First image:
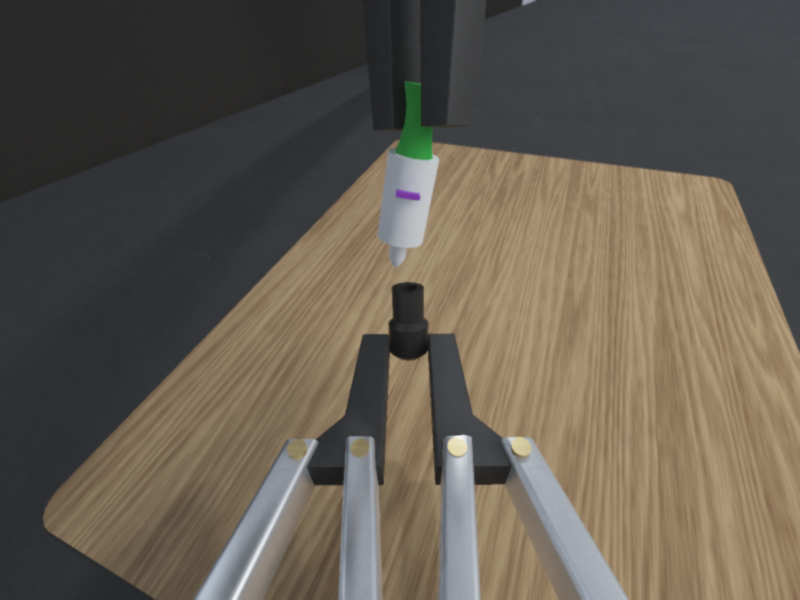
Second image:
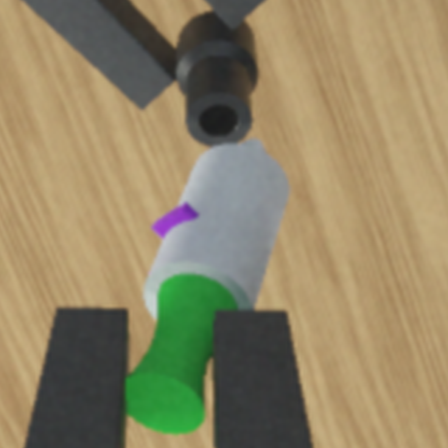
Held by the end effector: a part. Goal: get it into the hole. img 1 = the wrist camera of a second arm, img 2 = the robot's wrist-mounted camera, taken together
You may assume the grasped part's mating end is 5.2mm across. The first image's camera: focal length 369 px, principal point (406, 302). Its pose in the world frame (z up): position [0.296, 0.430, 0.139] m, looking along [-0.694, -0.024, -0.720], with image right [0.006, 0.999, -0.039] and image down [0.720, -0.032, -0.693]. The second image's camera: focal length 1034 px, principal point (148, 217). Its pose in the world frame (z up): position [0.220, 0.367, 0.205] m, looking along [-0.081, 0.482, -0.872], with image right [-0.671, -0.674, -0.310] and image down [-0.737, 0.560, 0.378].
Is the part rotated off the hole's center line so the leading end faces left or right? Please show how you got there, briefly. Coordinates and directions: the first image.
Leading end at (395, 265)
30 mm back along its center line: (411, 169)
If it were straight, that would be at (392, 164)
The difference has a component of 18.6 px right
At about 3.55 px/mm, that's 18.6 / 3.55 = 5.2 mm
Its tail end leans asin(5.2 / 30) = 10° that way, so its leading end points left
Answer: left
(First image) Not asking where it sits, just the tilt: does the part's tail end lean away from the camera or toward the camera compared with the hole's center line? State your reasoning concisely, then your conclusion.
If it were straight, the part would be seen about 73° from end-on
It's seen about 63° from end-on
Its tail end leans 73 - 63 = 10° toward the camera, so its leading end points away from the camera
Answer: toward
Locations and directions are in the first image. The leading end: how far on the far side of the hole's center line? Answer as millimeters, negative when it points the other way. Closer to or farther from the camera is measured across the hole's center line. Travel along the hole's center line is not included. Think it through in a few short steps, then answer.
The first image: leading end at (395, 265), hole at (407, 287)
The second image: leading end at (254, 144), hole at (219, 121)
Let g be the gap along the axis, d the offset away from the first image's camera, and s the offset to the right in the first image
s ≈ -3.7 mm
In the first image it looks 7.2 mm out along the axis: 0.94 g + 0.34 d + 0.01 s = 7.2
In the second image it looks 5.1 mm across the axis (right is positive): 0.71 d - 0.71 s = 5.1
Solving: g = 6.4 mm, d = 3.5 mm
Answer: 3.5
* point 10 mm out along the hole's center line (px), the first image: (407, 256)
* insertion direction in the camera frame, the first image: [0.02, 0.92, 0.38]
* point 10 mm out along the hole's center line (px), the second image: (220, 161)
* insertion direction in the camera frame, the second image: [0.03, -0.65, 0.76]
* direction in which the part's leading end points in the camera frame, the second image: [0.28, -0.63, 0.72]
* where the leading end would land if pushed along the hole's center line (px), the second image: (252, 119)
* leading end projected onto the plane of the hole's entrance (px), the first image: (396, 283)
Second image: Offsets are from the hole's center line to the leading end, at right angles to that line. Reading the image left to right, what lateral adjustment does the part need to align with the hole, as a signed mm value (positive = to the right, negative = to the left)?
-5.1 mm
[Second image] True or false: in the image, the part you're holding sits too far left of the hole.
False
